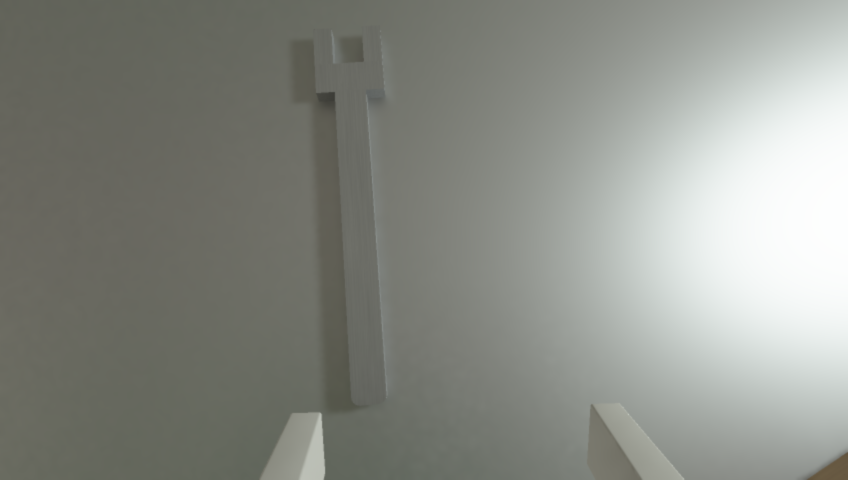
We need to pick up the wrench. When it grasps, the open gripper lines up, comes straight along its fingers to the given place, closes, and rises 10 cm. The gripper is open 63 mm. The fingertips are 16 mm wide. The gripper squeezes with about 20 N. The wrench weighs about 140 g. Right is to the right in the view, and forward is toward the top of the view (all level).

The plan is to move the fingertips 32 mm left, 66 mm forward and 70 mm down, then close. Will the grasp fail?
No.
